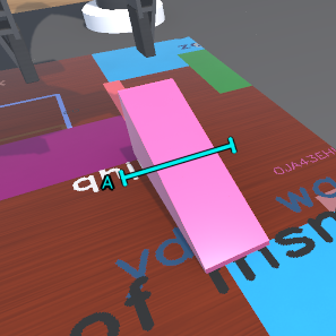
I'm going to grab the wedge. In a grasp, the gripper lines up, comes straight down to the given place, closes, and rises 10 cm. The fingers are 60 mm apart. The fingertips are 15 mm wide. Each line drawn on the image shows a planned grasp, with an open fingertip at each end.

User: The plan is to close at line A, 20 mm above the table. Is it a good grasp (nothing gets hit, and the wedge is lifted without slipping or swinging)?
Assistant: Yes.
